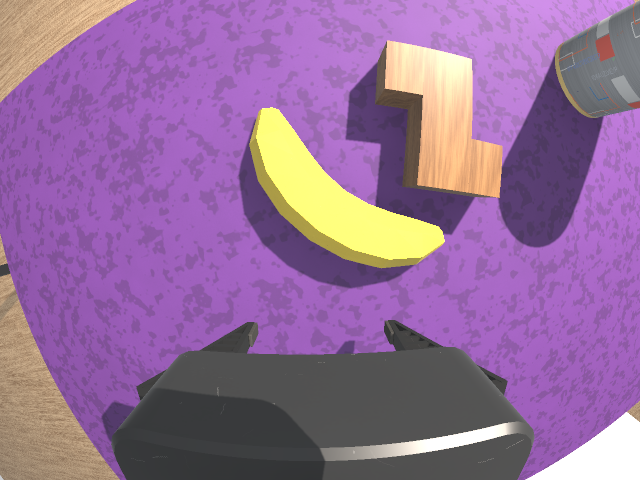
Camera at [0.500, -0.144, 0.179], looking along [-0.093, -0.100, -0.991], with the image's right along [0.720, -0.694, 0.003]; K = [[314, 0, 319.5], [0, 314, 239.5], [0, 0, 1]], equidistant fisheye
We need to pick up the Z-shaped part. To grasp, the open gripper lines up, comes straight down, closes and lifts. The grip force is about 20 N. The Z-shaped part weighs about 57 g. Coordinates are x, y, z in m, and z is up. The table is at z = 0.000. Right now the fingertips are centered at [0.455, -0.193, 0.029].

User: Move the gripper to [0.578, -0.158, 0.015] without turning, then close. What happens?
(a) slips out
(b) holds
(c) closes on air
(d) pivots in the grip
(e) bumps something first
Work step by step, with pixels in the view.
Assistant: Open fingertips: [380, 118] and [488, 127]
Their height above the table: 0.015 m
Way in: clear.
The fingers overlap it by 0.014 m from their tips.
Width at the pads: 0.028 m
Once gripped, the pads press on it about 5° from head-on.
Weight: about 57 g
Center of mass: [438, 122], 0.000 m horizontally from the middle of where it's gripped
The pads can hold that.
Answer: b
